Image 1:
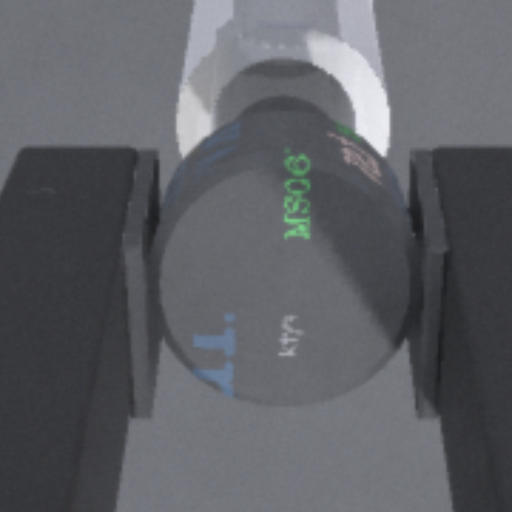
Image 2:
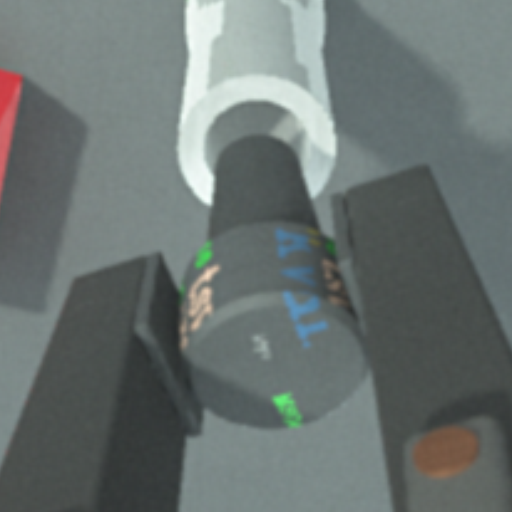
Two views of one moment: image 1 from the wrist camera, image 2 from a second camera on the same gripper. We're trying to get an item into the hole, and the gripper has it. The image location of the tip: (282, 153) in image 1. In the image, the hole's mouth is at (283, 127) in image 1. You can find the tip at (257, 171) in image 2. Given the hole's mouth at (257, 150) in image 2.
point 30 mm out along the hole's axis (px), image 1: (283, 264)
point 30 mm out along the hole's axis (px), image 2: (258, 258)
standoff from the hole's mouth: 6.7 mm
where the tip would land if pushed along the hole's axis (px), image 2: (257, 150)
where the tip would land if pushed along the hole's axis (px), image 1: (282, 127)
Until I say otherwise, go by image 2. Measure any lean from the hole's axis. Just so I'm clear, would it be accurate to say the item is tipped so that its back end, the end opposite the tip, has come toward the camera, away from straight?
No
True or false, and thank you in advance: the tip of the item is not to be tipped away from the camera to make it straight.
False
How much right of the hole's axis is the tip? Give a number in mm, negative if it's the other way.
0.0
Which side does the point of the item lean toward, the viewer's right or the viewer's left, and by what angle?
The viewer's left, 3°
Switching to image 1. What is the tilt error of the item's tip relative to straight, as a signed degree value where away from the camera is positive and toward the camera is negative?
+9°
